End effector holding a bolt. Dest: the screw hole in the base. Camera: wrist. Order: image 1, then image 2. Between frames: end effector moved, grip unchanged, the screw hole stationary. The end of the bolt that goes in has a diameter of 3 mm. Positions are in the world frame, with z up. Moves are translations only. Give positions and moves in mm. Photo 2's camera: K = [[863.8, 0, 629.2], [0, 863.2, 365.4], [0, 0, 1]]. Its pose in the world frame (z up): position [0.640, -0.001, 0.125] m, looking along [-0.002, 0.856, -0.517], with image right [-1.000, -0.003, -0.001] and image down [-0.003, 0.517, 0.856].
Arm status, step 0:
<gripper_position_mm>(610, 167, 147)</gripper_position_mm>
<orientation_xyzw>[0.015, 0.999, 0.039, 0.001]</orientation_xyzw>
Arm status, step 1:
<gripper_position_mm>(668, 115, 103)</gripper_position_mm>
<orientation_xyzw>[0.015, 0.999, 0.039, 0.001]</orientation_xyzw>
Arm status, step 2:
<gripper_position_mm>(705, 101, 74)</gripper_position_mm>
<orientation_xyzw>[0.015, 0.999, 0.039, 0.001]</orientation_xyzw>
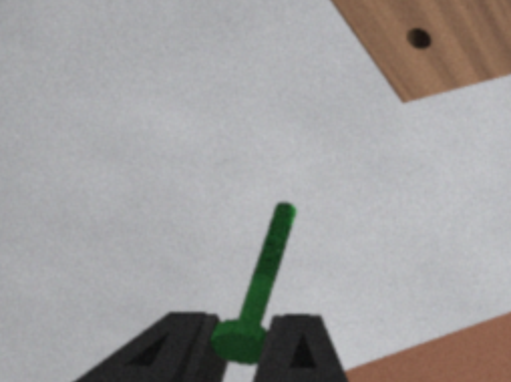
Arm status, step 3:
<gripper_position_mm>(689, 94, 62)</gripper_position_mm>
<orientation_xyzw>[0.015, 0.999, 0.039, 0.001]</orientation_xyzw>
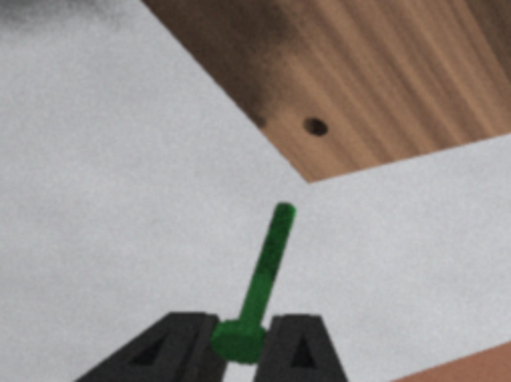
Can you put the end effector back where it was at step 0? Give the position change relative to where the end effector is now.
(-79, 73, 85)
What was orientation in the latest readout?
[0.015, 0.999, 0.039, 0.001]
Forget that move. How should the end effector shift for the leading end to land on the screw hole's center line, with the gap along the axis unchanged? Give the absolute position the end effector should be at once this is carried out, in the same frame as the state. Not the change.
(687, 92, 62)
